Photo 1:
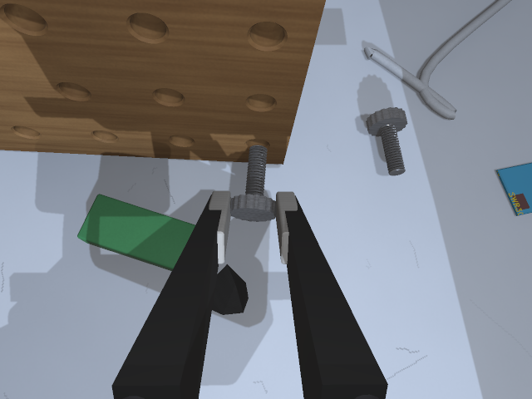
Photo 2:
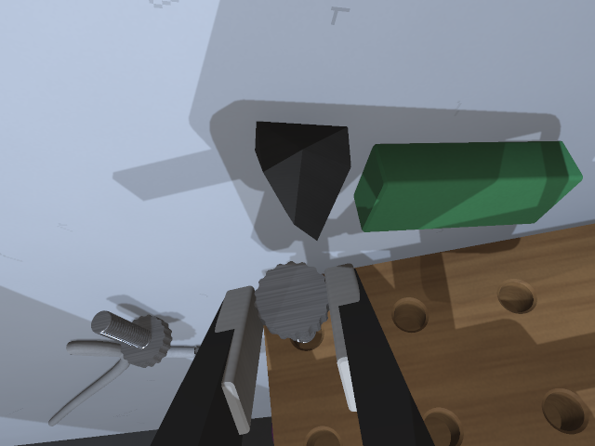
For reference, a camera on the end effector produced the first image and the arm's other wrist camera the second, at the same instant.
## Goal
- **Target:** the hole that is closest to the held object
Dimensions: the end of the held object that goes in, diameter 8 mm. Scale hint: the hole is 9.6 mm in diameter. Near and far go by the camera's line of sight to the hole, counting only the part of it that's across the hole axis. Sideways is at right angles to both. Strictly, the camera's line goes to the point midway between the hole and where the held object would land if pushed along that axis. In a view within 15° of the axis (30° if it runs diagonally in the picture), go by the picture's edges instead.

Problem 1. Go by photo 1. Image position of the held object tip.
(258, 148)
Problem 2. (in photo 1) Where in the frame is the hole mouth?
(257, 145)
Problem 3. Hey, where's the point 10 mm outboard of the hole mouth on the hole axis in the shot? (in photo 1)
(256, 166)
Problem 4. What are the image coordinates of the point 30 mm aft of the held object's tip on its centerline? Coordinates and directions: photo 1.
(252, 215)
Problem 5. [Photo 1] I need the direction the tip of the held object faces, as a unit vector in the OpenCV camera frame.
[0.07, -0.94, 0.33]
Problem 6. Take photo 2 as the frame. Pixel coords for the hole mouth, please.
(306, 332)
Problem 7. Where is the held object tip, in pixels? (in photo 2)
(303, 330)
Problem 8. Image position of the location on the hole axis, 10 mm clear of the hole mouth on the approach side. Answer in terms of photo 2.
(301, 323)
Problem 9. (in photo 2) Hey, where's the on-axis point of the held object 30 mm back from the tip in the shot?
(291, 296)
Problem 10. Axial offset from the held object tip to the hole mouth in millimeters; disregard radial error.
1.7 mm
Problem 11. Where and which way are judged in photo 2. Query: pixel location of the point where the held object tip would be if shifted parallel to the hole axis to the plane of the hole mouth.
(304, 332)
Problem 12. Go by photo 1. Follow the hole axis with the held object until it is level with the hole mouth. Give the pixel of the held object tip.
(258, 145)
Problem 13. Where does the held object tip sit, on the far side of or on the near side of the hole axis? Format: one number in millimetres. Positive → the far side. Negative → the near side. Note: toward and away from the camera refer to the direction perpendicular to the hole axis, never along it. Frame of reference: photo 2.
0.4
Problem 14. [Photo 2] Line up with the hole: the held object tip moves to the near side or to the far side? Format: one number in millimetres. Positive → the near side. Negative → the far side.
0.4
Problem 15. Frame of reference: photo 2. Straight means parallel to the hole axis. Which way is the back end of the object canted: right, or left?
It's canted right.
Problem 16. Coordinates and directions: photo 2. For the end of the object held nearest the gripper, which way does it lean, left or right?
right
